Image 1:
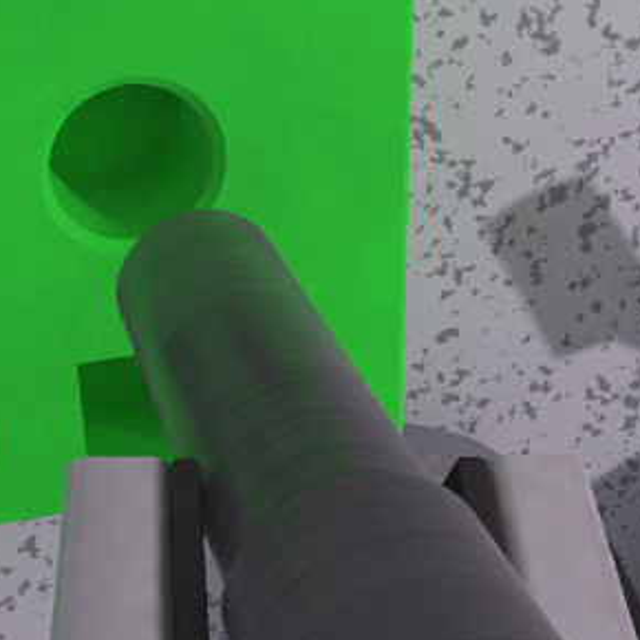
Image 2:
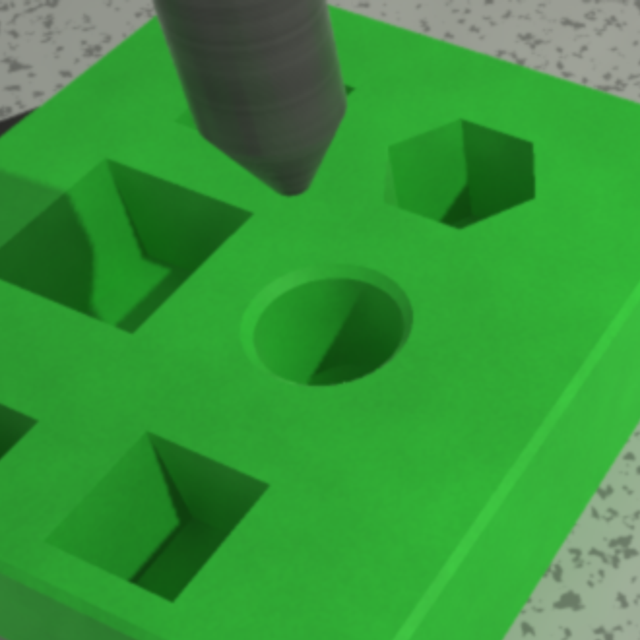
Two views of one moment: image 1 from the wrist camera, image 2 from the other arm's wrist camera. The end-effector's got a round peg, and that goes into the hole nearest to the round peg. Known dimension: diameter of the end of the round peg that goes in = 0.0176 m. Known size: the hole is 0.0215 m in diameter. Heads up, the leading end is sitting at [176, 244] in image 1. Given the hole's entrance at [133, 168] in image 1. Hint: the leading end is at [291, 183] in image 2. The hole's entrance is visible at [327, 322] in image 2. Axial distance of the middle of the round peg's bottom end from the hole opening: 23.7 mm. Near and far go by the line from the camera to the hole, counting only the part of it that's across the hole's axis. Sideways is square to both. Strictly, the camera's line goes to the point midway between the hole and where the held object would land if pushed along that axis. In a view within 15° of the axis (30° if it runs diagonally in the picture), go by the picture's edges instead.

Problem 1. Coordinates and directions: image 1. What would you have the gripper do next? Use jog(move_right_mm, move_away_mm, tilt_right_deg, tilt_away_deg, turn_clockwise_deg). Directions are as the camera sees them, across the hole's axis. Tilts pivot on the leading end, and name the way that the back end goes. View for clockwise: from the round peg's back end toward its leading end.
jog(-0.5, 0.0, 0, 0, 0)
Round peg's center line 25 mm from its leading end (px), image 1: [234, 353]
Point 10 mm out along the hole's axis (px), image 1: [148, 198]
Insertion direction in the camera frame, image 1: [-0.16, -0.45, 0.88]
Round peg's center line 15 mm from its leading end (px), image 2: [261, 72]
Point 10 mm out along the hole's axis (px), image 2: [311, 268]
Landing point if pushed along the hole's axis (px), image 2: [330, 322]
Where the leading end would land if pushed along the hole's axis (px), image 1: [136, 166]
